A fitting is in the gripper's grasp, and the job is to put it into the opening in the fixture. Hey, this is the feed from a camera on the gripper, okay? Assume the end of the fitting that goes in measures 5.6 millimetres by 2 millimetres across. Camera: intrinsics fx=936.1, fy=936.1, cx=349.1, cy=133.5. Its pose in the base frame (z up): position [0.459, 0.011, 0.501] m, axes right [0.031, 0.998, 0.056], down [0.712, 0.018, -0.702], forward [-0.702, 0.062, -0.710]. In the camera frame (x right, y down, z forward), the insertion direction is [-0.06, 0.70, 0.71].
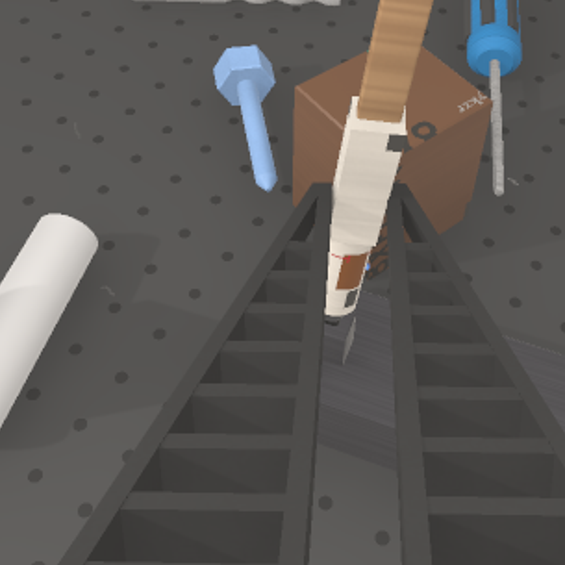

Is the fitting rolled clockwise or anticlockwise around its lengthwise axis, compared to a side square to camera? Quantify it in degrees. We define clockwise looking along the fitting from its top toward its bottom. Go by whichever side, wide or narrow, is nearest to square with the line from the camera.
anticlockwise, 10 degrees
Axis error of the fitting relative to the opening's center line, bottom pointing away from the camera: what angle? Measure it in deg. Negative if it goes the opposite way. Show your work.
If it were straight, the fitting would be seen about 34° from end-on
It's seen about 33° from end-on
Its top leans 34 - 33 = 1° nearer to the camera, so its bottom points further from the camera
=> 1
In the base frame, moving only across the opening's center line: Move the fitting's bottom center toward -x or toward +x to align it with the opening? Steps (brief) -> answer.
Move to the right ≈ -0.7 mm, along [0.07, 1.00, 0.00]
Move further from the camera ≈ 5.5 mm, along [-1.00, 0.07, 0.00]
x: -0.7 × 0.07 + 5.5 × -1.0 = -5.5 mm
=> -x
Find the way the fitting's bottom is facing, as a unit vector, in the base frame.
[-0.02, -0.09, -1.00]
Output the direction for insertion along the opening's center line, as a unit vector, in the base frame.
[0.00, 0.00, -1.00]
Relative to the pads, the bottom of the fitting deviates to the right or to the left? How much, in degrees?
left, 8 degrees
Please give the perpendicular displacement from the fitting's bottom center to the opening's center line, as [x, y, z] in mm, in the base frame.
[-5.6, -0.3, 0.0]
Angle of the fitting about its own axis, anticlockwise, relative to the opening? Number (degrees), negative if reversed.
18
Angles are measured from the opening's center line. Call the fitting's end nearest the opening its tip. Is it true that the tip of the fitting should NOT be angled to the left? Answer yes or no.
yes
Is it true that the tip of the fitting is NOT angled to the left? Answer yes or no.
no
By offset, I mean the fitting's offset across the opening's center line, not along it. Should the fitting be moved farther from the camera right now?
Yes
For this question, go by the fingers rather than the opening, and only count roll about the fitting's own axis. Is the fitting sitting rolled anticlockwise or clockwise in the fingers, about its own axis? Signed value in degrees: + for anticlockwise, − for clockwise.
0
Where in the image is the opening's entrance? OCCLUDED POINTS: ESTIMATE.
[326, 318]
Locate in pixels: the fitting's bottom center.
[329, 318]
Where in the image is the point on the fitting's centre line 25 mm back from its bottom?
[345, 251]
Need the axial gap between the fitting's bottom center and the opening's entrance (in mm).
8.3 mm
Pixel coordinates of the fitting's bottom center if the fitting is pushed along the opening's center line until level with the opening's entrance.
[328, 339]
